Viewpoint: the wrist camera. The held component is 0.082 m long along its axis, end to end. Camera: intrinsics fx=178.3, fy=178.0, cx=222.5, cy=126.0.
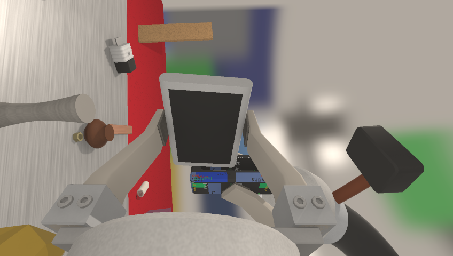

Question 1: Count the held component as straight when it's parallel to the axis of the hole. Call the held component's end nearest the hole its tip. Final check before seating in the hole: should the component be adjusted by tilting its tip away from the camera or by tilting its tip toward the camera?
It should be adjusted by tilting its tip 3° toward the camera.
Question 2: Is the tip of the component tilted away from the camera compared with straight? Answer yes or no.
yes
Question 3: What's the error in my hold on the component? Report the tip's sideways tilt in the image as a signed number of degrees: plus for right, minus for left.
-4°
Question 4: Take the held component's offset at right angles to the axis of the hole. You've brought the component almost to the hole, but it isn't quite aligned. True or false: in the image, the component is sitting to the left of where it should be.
True
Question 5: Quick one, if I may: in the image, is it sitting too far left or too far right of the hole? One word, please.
left
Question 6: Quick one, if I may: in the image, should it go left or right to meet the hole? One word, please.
right
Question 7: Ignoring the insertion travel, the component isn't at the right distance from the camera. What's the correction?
Move it farther from the camera.
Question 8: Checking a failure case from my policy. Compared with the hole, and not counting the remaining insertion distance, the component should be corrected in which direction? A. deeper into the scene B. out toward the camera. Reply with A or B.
A
